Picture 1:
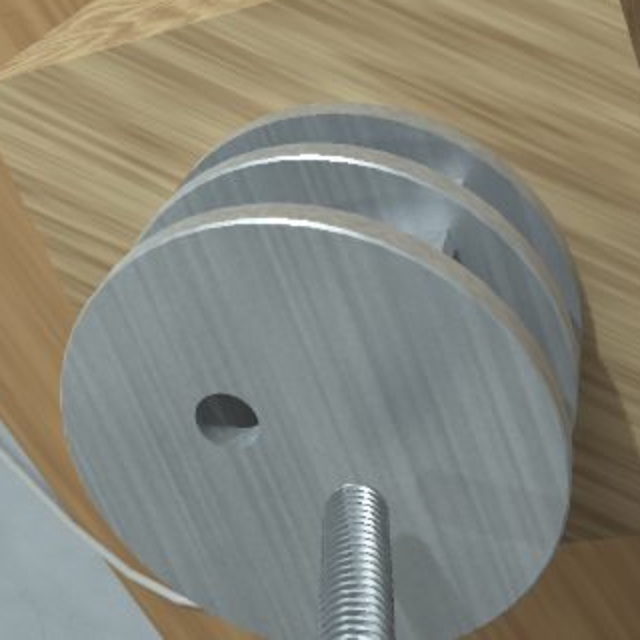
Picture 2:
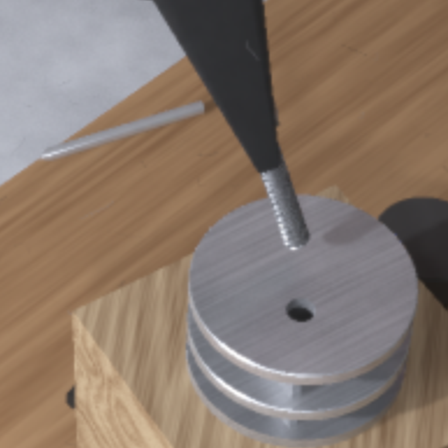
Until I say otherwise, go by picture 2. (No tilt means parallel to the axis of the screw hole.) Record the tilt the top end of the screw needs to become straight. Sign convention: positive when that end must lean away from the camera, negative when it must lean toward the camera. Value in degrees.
-6°
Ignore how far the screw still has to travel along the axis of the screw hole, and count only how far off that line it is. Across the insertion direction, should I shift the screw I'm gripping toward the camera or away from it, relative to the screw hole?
I should shift it toward the camera.
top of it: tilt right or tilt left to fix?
right
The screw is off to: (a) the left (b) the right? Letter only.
a
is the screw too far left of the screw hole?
yes
